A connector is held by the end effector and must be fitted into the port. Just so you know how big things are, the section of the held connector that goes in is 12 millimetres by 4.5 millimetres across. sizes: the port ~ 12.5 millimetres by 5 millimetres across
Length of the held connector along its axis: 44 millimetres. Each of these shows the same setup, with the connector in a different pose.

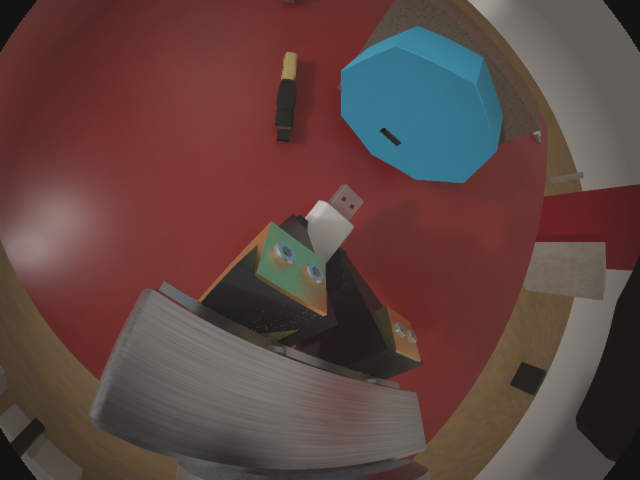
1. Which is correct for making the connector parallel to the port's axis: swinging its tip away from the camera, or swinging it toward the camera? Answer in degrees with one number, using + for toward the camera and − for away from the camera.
-9

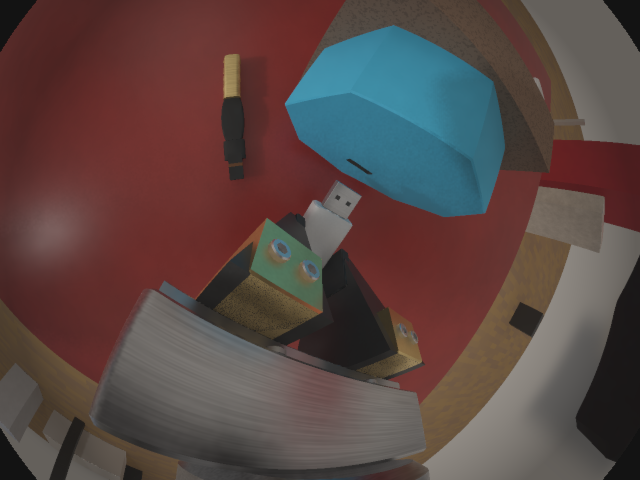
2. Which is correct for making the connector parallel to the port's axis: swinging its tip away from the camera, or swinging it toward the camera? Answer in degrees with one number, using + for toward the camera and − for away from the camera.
-13

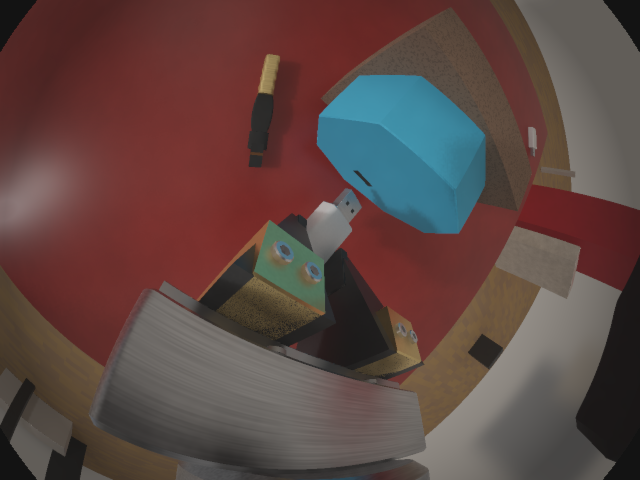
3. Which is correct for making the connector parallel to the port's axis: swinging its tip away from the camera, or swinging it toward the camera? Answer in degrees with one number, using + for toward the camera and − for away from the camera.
10

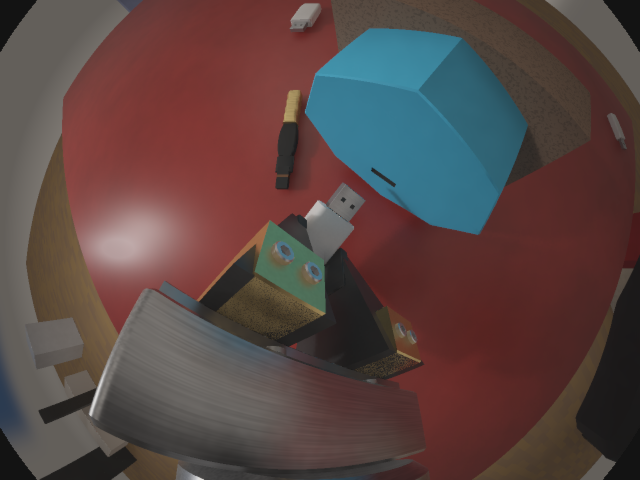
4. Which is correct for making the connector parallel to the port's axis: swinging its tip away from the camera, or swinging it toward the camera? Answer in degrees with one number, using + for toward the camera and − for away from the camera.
-9

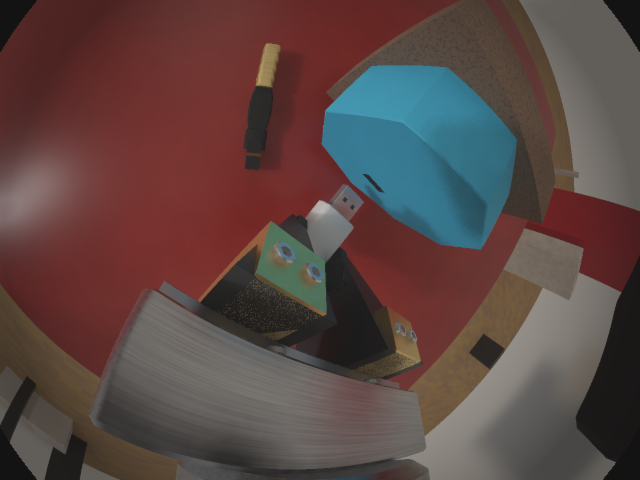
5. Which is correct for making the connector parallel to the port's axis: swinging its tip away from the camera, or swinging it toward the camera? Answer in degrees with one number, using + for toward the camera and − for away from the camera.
0

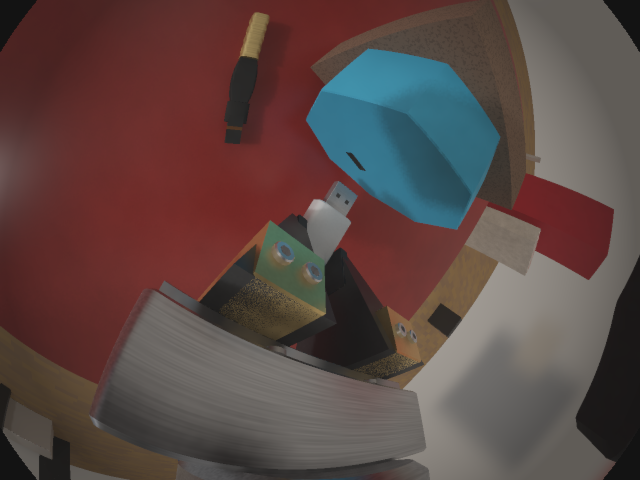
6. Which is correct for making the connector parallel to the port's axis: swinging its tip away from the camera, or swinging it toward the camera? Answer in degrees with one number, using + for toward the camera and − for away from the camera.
3

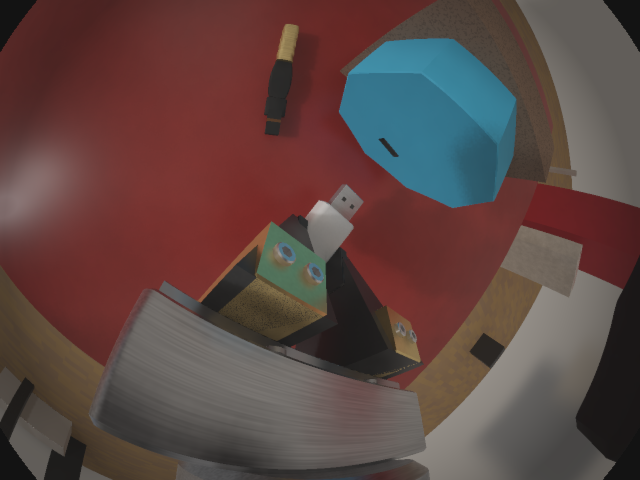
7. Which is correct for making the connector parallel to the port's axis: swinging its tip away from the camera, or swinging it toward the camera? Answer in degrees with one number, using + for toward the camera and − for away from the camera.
0

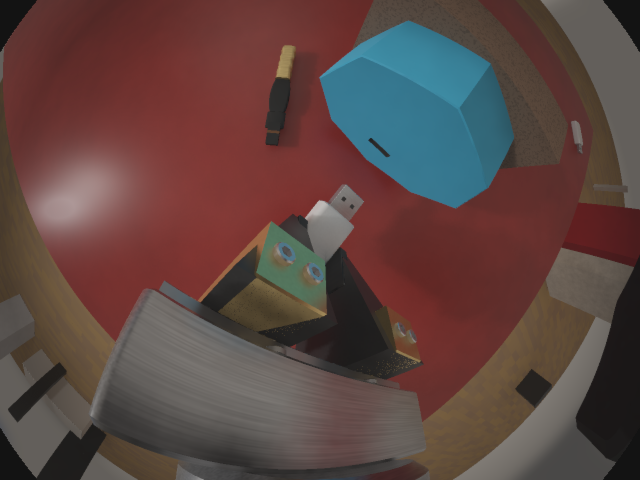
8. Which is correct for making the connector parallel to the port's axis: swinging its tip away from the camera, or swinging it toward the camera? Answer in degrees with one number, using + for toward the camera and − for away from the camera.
3
